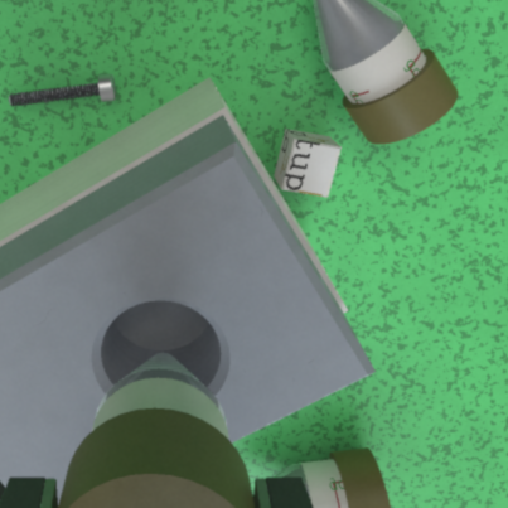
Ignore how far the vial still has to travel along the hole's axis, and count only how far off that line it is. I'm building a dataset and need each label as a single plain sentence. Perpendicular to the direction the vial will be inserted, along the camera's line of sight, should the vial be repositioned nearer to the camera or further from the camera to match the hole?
It should be repositioned nearer to the camera.

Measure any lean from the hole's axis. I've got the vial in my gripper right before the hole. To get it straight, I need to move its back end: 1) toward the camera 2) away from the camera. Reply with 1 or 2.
2

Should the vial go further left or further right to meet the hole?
left

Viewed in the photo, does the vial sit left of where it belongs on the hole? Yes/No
No
